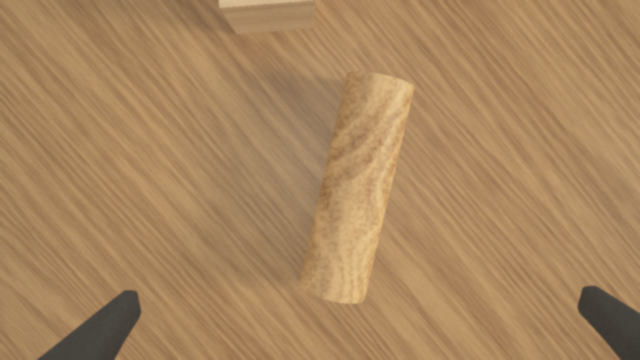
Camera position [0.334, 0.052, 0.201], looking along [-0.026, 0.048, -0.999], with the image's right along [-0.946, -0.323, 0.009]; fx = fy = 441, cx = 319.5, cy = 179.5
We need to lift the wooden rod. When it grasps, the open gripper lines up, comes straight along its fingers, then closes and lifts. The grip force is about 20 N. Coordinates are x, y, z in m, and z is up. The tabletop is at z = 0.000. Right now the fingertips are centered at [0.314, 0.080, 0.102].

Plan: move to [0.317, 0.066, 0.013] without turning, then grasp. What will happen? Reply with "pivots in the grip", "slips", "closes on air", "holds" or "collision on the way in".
holds

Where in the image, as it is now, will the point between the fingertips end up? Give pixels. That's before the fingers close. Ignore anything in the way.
[344, 200]

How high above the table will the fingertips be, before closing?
0.013 m

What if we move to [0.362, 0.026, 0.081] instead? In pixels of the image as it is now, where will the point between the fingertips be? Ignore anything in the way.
[250, 30]

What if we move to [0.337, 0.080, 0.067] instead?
[278, 239]

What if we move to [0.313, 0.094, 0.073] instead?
[338, 311]
